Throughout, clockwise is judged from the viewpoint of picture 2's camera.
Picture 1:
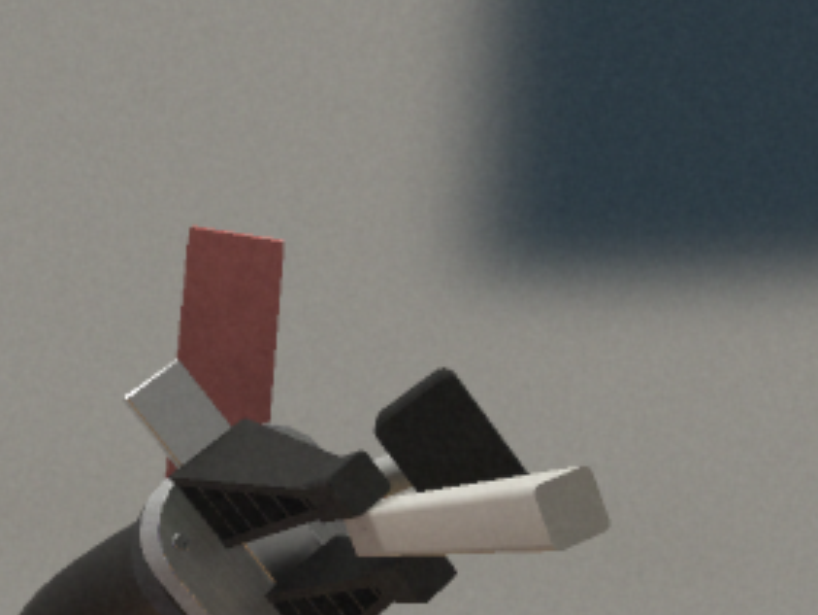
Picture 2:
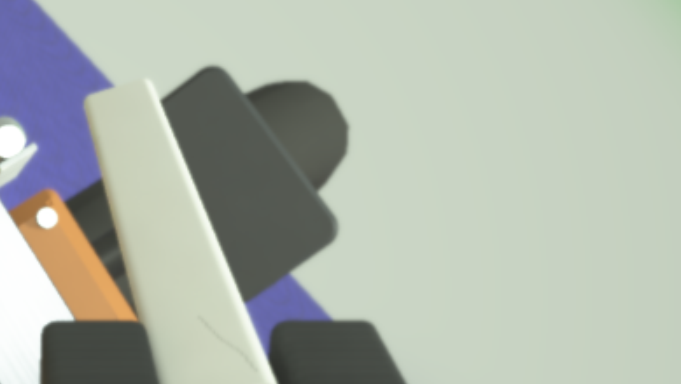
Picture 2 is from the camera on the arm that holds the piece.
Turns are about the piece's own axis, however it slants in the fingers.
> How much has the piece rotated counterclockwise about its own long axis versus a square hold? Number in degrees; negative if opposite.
18
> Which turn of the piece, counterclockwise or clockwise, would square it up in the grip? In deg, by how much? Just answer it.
18° clockwise
